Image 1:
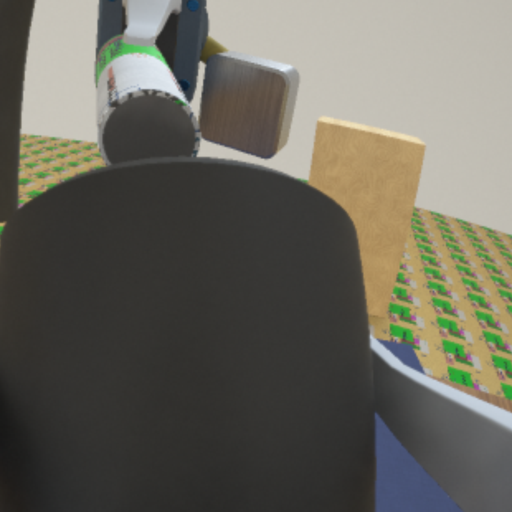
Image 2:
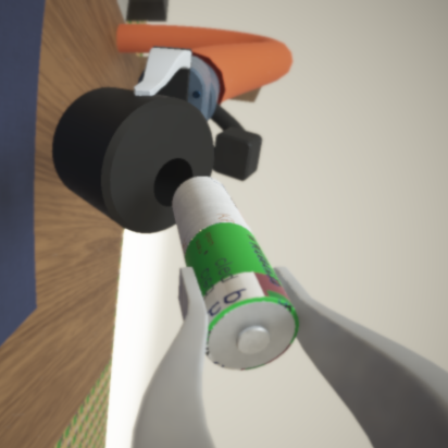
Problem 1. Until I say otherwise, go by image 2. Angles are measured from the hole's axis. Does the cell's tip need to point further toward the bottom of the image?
Yes

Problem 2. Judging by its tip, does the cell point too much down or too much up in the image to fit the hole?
up

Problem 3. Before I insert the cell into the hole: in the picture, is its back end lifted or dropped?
Dropped

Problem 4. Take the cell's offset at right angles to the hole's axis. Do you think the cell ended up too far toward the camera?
Yes

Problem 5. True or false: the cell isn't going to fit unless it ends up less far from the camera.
False

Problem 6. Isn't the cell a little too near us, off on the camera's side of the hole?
Yes

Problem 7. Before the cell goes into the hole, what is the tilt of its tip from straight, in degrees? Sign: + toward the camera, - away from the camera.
-31°

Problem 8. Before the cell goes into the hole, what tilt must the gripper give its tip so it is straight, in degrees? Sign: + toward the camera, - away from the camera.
+31°
